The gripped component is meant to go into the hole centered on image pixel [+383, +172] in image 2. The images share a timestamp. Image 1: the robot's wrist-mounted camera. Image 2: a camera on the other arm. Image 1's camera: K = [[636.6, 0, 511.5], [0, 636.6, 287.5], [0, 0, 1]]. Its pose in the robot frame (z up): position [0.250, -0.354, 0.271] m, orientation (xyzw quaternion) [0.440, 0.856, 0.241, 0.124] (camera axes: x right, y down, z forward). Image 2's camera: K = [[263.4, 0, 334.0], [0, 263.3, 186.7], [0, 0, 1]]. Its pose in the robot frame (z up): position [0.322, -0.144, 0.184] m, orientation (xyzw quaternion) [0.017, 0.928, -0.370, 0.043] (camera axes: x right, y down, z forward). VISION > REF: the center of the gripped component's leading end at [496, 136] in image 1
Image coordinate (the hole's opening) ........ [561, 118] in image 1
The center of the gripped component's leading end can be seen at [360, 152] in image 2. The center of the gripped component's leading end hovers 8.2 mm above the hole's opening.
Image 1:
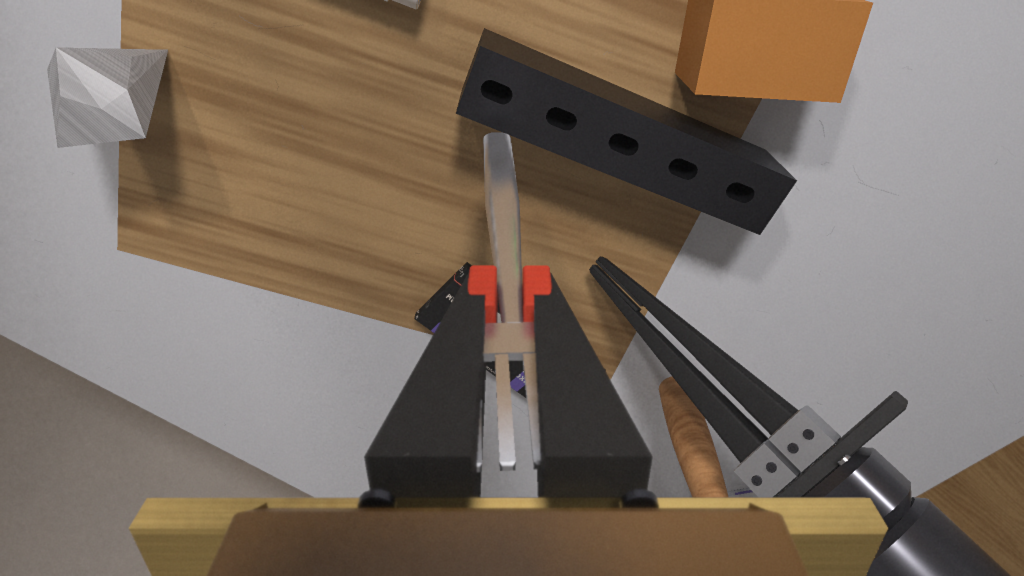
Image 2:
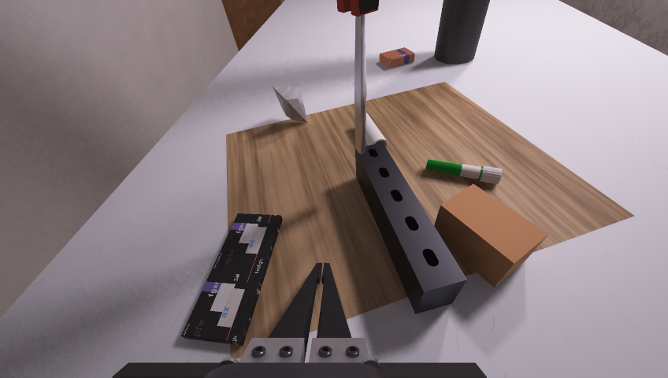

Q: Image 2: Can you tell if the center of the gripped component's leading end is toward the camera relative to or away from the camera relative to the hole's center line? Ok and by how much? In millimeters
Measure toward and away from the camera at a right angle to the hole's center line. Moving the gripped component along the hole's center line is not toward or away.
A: 15.3 mm away
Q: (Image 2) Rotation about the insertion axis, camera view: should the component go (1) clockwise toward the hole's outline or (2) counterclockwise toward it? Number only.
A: 1
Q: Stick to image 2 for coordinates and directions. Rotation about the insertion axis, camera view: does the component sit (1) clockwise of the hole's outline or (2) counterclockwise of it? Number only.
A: 2
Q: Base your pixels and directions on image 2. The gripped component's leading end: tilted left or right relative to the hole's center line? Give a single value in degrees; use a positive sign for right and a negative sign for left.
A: -1
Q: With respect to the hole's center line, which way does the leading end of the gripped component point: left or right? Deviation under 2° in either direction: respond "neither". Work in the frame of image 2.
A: neither
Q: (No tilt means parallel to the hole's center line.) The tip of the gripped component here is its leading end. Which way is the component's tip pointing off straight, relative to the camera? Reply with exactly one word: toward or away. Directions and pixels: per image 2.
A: away
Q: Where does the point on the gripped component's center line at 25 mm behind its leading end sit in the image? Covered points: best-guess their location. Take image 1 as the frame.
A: [498, 161]
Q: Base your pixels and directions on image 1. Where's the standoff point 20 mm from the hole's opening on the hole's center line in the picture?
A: [565, 136]
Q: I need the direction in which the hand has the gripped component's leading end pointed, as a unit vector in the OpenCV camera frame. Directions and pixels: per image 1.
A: [-0.05, -0.54, 0.84]
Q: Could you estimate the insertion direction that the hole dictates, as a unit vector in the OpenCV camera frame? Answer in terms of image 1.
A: [0.00, -0.52, 0.85]
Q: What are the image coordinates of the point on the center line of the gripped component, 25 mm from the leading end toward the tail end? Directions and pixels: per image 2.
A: [360, 127]
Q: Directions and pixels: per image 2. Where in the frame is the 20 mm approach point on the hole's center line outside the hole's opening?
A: [385, 152]
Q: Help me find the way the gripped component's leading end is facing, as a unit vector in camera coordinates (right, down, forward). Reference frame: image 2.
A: [0.08, 0.65, 0.76]
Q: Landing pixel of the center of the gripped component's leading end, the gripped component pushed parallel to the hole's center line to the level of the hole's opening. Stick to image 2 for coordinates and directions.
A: [360, 159]
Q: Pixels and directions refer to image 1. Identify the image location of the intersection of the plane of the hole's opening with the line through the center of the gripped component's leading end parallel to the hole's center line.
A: [497, 129]
